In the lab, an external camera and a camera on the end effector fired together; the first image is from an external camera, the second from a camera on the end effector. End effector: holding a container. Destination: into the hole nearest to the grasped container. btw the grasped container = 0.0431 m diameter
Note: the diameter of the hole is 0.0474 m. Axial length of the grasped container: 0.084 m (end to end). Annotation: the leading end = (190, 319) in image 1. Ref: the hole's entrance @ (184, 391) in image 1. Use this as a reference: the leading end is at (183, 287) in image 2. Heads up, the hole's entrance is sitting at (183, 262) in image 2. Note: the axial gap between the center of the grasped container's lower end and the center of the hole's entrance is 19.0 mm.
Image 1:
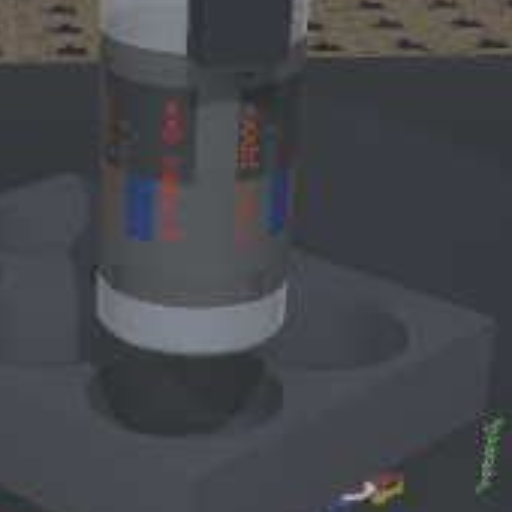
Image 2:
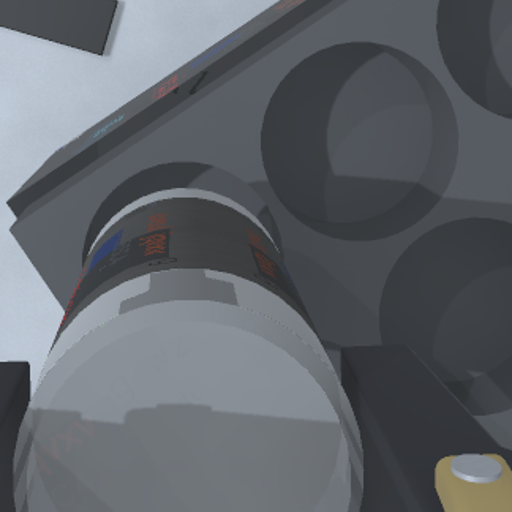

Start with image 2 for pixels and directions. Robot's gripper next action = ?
It's lined up and straight, so push it straight in.
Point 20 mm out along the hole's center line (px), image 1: (187, 314)
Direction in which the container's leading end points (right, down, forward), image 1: [-0.01, 0.86, 0.52]
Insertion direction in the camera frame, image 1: [0.00, 0.86, 0.51]
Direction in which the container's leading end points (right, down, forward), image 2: [-0.03, 0.00, 1.00]
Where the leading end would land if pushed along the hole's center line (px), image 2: (182, 264)
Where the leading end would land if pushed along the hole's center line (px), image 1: (187, 392)
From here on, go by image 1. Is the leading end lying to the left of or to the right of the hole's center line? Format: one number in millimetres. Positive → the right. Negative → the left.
1
